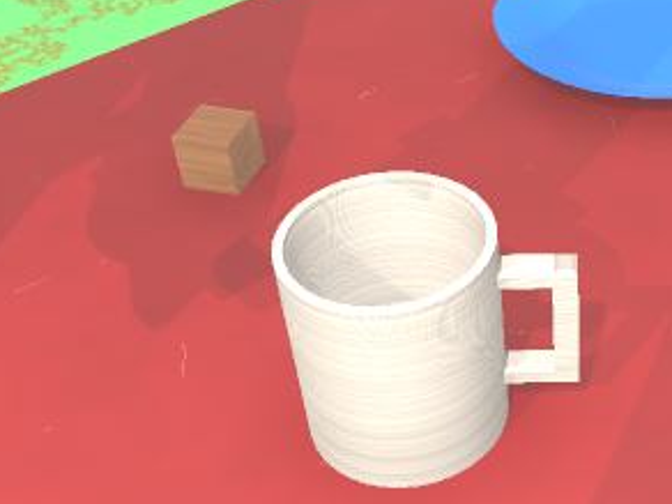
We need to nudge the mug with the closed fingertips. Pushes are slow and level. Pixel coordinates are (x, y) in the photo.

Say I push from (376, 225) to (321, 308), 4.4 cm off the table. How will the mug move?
It slides, and turns counterclockwise by about 45° (seen from above).
